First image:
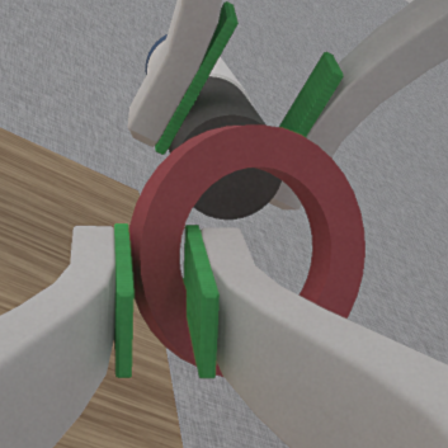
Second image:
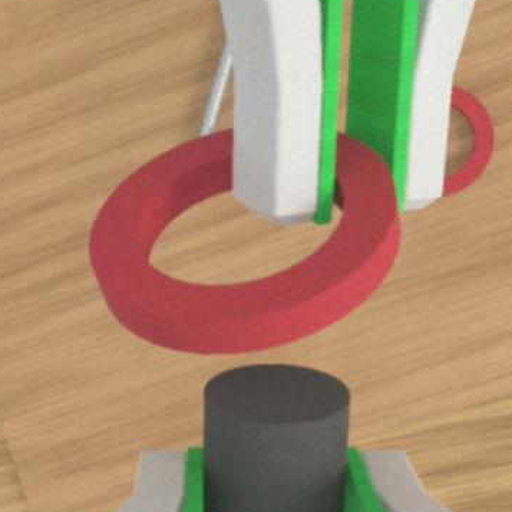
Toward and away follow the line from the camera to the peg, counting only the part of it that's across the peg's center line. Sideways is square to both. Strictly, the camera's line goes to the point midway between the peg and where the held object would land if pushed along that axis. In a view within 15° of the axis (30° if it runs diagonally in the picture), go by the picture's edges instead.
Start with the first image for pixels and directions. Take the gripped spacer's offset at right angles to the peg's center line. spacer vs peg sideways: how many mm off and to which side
3.8 mm, left
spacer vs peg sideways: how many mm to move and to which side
3.8 mm, right
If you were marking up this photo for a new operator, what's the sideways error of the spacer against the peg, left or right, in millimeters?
Left, 3.8 mm
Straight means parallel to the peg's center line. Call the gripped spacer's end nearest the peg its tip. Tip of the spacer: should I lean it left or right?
Right.
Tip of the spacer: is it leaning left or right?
Left.
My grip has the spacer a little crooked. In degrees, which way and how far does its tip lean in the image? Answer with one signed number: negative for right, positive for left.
25°
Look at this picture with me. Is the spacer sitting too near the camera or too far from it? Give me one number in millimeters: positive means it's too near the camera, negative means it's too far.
-8.3 mm
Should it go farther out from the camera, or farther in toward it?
Farther in toward the camera, 8.3 mm.
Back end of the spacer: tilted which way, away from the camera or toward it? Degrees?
Toward the camera, 4°
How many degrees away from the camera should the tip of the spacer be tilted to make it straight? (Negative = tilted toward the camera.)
-4°
